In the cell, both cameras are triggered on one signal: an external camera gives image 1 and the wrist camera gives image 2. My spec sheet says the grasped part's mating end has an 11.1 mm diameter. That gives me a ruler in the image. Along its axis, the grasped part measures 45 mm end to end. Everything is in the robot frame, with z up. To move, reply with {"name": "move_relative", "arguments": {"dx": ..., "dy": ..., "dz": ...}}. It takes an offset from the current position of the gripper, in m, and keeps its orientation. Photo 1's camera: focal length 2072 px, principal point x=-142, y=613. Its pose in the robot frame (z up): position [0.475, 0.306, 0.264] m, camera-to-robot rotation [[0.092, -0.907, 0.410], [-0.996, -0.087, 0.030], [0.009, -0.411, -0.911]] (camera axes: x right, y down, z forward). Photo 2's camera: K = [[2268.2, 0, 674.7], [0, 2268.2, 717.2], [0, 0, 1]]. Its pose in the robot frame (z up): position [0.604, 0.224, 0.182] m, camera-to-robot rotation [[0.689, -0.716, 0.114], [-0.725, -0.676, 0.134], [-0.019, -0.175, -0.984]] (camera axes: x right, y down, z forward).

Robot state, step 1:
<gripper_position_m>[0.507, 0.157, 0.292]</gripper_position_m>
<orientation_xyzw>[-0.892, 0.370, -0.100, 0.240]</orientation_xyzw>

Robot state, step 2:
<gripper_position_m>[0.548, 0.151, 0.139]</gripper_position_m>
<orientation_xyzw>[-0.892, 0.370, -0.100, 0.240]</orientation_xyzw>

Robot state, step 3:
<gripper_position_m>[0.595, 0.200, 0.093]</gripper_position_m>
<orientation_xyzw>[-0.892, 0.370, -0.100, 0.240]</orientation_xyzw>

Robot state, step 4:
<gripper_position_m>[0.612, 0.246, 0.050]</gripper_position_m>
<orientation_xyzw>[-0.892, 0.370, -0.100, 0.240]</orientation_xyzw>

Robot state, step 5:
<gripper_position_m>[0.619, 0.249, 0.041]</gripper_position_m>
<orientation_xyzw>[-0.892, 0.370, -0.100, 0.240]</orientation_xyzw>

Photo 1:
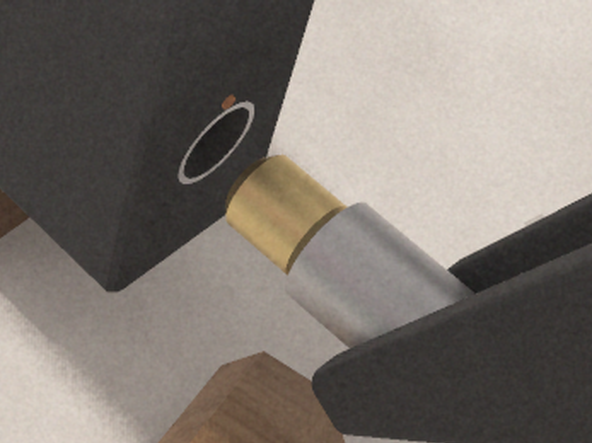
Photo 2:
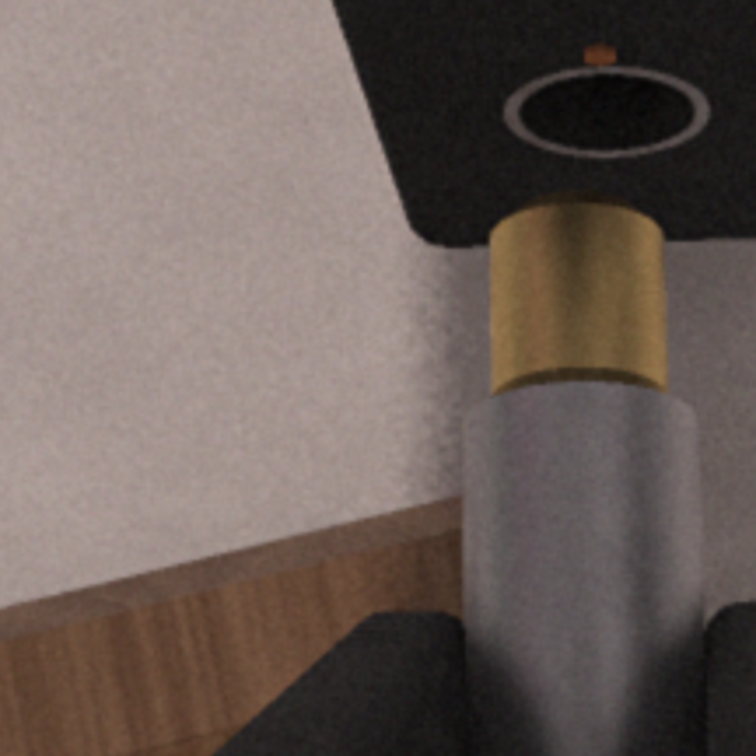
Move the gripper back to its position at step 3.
{"name": "move_relative", "arguments": {"dx": -0.024, "dy": -0.049, "dz": 0.052}}
